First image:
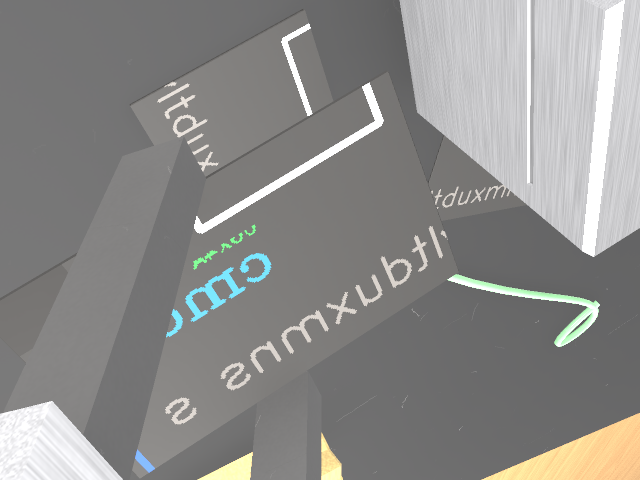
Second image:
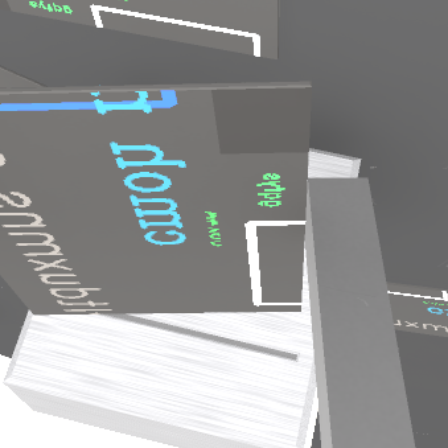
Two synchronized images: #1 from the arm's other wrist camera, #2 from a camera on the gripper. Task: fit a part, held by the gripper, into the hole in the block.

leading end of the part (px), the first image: [427, 181]
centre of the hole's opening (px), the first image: [530, 100]
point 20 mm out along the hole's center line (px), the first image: [457, 142]
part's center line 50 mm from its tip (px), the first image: [224, 307]
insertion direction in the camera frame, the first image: [0.85, -0.49, 0.16]
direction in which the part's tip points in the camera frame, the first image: [0.84, -0.52, 0.13]
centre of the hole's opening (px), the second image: [183, 330]
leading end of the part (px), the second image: [166, 311]
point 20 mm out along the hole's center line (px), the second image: [178, 304]
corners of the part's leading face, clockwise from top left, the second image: [41, 310], [294, 307], [294, 312], [40, 315]
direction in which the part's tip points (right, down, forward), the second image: [0.04, 0.47, 0.88]
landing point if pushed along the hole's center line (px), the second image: [177, 351]
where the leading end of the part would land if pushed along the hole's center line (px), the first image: [546, 112]

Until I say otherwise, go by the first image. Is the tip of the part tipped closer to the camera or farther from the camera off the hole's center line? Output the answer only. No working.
closer

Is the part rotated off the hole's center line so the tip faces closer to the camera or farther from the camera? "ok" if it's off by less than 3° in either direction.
ok

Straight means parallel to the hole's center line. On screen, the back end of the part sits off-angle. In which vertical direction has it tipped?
Down

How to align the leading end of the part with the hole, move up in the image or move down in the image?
up

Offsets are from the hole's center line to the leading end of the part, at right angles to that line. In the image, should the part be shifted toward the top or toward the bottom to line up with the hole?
Toward the top

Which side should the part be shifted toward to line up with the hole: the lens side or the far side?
the far side

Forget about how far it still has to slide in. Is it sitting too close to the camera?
Yes

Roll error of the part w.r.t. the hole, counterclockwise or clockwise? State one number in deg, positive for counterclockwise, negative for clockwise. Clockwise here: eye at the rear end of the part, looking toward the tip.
+13.4
